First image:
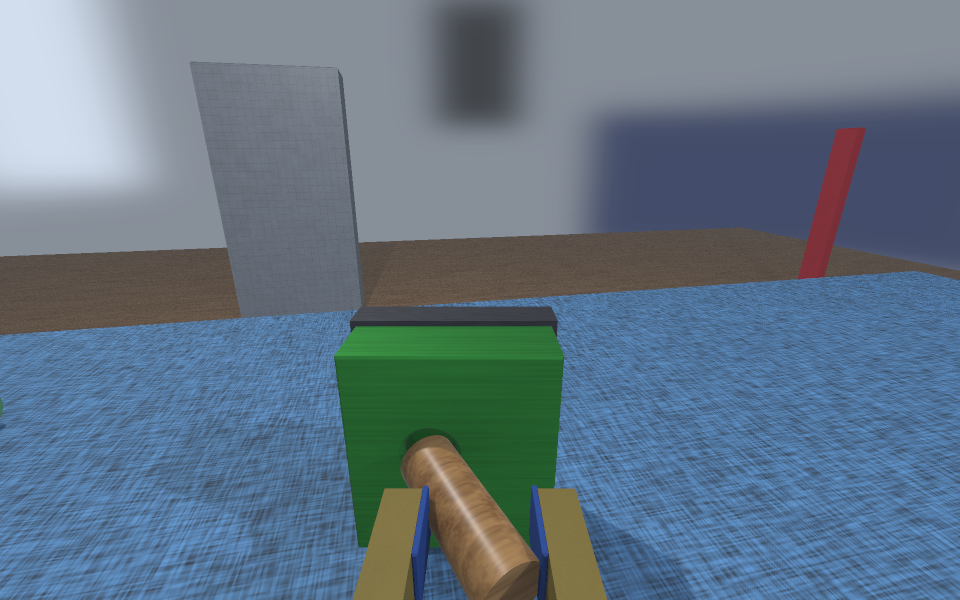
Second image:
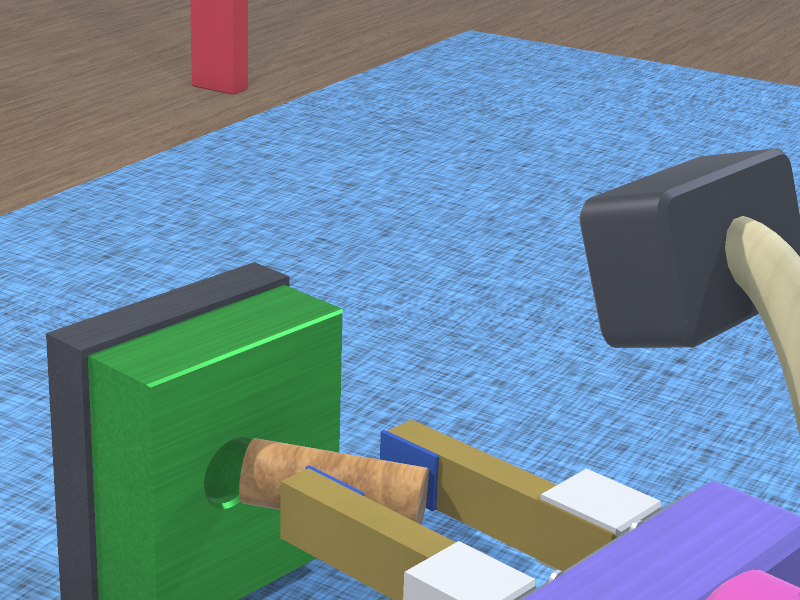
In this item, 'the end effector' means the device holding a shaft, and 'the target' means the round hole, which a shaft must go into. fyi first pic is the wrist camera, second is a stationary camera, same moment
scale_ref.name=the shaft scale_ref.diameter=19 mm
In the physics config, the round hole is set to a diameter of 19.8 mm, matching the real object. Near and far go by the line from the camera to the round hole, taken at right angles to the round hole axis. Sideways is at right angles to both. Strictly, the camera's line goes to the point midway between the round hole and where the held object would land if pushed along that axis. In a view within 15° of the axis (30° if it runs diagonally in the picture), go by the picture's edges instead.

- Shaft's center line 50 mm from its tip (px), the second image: [418, 500]
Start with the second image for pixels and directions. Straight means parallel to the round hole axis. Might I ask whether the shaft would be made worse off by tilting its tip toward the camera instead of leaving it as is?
Yes
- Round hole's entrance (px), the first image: [430, 454]
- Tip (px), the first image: [427, 459]
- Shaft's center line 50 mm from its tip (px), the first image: [511, 590]
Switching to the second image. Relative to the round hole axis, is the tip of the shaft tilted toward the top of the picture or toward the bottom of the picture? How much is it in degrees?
Down, 17°
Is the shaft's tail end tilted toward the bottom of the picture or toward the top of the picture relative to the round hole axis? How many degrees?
Up, 17°
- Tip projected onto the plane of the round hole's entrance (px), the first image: [429, 445]
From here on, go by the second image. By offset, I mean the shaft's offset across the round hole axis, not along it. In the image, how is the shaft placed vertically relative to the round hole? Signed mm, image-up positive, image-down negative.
+2.8 mm
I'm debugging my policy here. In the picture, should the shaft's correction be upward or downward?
Downward
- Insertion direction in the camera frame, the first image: [0.00, -0.33, 0.95]
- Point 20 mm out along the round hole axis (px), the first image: [422, 498]
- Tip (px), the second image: [249, 470]
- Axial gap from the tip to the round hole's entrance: 7.1 mm
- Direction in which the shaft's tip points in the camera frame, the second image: [-0.97, -0.15, 0.16]
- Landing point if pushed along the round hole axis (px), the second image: [232, 462]
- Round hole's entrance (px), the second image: [232, 473]
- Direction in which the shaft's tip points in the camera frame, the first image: [-0.51, -0.32, 0.80]
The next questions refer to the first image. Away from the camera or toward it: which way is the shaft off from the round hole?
toward
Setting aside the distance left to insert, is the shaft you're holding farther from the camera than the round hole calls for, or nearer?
Nearer
